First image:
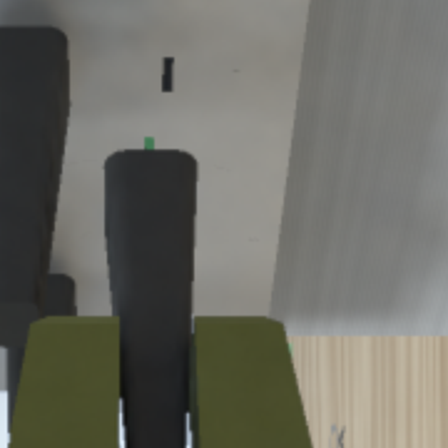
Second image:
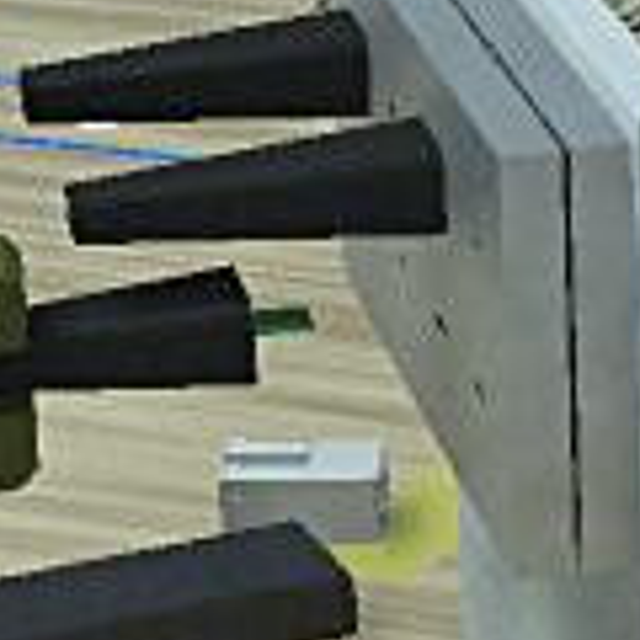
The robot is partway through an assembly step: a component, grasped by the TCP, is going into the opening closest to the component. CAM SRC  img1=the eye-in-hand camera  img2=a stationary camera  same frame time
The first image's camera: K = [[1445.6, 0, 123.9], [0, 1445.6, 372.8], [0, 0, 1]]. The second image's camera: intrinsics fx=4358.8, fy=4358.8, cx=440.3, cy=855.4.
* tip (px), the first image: (148, 153)
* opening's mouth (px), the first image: (167, 74)
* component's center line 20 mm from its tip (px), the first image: (153, 329)
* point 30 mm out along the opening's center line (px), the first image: (177, 323)
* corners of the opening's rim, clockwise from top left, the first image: (163, 56), (173, 56), (172, 92), (161, 92)
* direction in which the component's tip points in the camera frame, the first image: [-0.01, -0.78, 0.62]
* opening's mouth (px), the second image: (439, 322)
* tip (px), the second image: (310, 317)
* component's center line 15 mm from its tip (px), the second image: (131, 337)
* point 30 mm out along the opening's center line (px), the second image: (84, 363)
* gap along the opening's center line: 11.0 mm
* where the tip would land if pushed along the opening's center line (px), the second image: (439, 302)
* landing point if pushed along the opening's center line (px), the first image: (146, 70)
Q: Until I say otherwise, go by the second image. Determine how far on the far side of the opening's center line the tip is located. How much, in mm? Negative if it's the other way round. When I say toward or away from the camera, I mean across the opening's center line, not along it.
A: -1.2
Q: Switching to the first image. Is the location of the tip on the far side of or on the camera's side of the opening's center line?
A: camera's side
